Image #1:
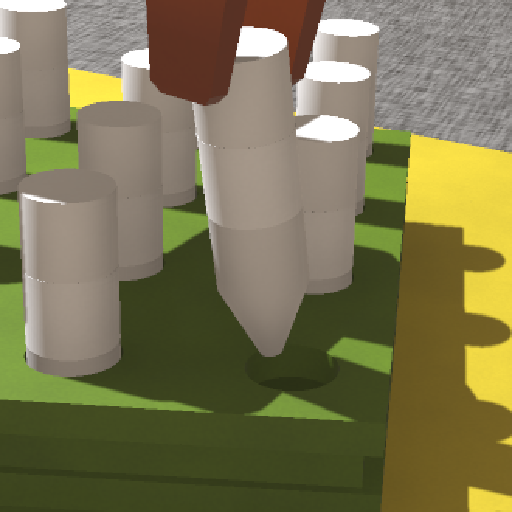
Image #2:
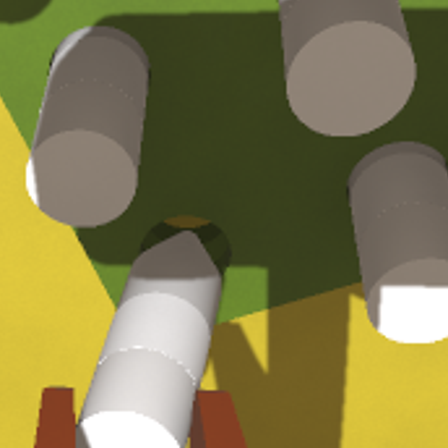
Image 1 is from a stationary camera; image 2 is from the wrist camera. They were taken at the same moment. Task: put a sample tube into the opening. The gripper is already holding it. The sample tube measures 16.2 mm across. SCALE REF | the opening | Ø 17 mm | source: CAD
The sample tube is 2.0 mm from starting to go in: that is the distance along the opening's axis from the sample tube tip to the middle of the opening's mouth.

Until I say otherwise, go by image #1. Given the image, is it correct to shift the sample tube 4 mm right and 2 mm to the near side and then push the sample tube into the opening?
Not yet. Tilt the sample tube's rear end 7° right and 5° to the far side, pivoting on its leading end. Then make that move, and push it straight in.
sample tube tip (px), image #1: (271, 350)
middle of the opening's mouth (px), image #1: (292, 367)
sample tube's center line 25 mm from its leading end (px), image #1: (257, 229)
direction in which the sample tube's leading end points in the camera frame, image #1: [0.02, 0.88, 0.48]
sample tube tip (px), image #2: (187, 240)
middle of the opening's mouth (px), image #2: (185, 254)
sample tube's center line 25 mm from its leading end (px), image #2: (164, 319)
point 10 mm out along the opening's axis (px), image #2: (183, 287)
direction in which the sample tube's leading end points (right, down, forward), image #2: [0.27, -0.63, 0.73]
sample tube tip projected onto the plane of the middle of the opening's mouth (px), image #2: (187, 234)
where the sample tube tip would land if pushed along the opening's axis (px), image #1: (271, 360)

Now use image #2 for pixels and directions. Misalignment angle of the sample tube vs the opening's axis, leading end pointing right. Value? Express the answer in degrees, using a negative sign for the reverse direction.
7

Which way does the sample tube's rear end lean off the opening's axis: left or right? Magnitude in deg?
7° left
